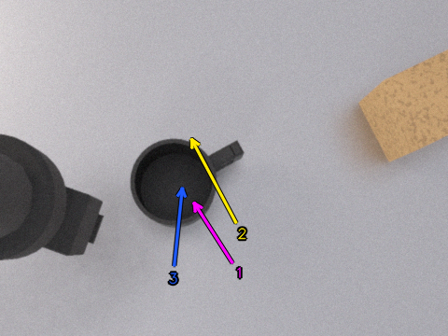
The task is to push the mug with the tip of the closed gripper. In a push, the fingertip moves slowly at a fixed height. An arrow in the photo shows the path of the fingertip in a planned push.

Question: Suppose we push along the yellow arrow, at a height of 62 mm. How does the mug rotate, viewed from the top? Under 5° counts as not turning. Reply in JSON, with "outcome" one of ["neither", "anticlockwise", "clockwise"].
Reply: {"outcome": "anticlockwise"}
